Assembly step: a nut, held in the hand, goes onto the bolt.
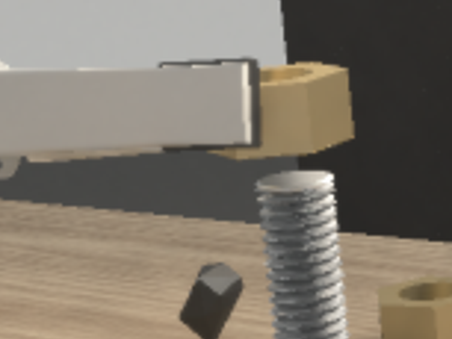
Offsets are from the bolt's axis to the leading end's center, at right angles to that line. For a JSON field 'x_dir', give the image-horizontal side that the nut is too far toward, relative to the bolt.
left

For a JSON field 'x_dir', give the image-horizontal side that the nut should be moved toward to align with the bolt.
right

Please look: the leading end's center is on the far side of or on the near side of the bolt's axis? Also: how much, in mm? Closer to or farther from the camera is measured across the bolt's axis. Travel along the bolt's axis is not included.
Unclear from this view: probably between 7.0 mm to the near side and 12.0 mm to the far side. A closer look or another angle would help.

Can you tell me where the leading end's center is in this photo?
(279, 144)

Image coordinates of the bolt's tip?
(294, 178)

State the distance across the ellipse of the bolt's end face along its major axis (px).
73 px

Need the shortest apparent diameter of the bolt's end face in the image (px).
14 px

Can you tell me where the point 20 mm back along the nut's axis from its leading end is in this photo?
(272, 76)

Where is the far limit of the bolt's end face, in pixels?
(293, 171)

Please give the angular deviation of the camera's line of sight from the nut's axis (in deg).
80 deg

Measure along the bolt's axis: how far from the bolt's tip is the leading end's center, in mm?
10.1 mm

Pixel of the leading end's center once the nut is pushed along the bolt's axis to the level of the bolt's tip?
(283, 178)

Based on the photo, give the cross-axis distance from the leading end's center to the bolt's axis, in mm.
3.7 mm
